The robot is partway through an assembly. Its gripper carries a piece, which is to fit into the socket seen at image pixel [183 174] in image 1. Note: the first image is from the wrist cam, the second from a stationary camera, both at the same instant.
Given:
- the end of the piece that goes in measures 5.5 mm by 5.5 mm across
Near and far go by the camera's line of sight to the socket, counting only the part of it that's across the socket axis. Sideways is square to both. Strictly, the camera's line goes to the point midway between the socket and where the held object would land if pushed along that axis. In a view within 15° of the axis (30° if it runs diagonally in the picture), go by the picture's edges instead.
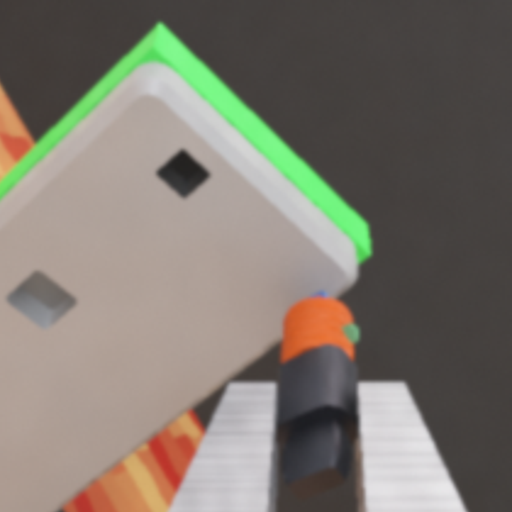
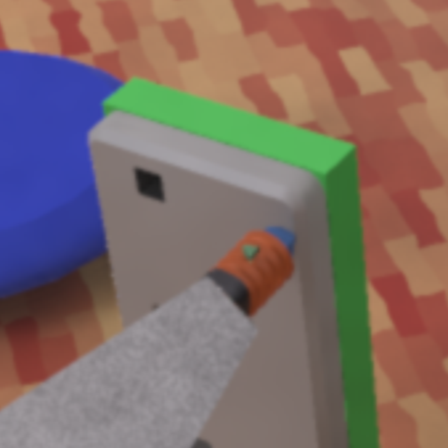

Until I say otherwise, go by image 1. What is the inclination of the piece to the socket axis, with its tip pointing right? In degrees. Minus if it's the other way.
+1

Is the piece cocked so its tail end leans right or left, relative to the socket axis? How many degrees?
left, 1 deg

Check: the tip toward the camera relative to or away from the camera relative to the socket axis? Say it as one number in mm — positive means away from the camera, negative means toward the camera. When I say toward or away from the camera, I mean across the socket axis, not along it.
+21.0

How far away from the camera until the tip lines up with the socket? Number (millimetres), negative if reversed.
-21.0

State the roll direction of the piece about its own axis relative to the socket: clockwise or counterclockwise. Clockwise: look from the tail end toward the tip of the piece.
clockwise

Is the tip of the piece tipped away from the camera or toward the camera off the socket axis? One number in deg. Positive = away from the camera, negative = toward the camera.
-1

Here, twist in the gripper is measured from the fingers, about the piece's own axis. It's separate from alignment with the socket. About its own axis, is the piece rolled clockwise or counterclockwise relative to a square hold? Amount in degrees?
counterclockwise, 30 deg
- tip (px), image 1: (317, 302)
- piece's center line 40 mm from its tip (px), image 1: (316, 477)
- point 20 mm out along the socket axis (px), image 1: (171, 242)
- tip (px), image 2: (287, 237)
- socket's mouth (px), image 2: (149, 184)
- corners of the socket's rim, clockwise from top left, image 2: (133, 166), (161, 175), (165, 203), (138, 194)
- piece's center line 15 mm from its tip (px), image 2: (238, 286)
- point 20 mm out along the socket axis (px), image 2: (81, 244)
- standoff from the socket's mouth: 1.0 mm
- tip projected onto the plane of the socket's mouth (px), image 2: (290, 234)
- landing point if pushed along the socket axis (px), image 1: (317, 299)
